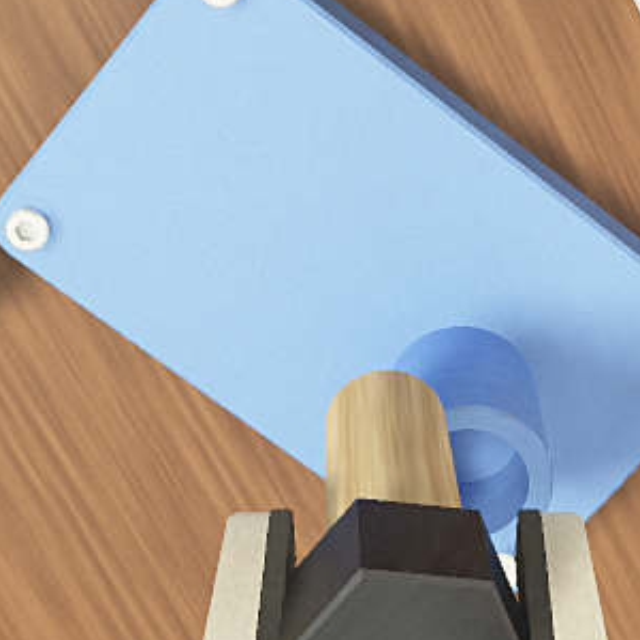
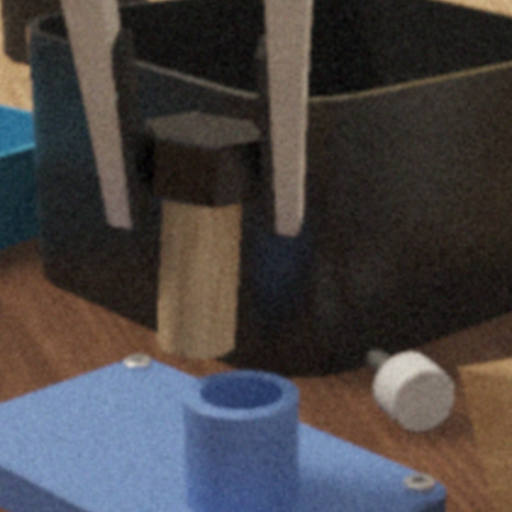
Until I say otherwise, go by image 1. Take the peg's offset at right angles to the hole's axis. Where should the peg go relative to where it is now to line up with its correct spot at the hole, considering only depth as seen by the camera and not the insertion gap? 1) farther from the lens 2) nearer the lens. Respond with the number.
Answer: 1

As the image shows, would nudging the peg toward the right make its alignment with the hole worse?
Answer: No

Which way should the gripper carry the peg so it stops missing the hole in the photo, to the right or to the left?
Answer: It should carry it to the right.

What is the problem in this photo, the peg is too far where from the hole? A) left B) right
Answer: A

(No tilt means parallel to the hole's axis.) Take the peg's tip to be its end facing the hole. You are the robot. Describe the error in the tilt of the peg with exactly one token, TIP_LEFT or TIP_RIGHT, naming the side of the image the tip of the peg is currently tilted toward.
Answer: TIP_LEFT
